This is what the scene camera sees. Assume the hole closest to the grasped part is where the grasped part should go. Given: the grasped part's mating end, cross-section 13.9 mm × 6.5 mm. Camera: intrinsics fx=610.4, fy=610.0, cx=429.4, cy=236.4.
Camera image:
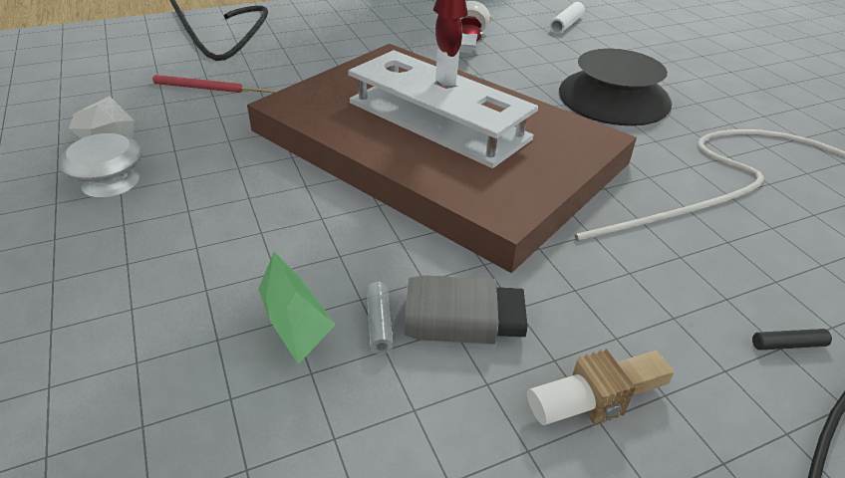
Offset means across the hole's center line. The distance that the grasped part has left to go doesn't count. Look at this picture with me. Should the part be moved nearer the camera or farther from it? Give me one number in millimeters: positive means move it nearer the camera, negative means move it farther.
+2 mm
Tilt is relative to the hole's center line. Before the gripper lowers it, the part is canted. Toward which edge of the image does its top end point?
Right
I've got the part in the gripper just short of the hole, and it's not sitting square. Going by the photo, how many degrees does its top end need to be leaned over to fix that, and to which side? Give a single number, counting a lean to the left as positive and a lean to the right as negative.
2°
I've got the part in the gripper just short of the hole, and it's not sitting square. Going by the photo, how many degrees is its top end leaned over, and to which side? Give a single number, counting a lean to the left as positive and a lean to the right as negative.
-2°
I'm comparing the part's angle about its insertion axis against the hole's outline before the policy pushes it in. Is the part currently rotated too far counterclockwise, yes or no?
No.
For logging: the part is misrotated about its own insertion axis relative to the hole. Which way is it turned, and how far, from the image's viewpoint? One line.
clockwise 19 degrees
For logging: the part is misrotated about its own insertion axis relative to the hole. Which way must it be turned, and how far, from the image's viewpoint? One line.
counterclockwise 19 degrees
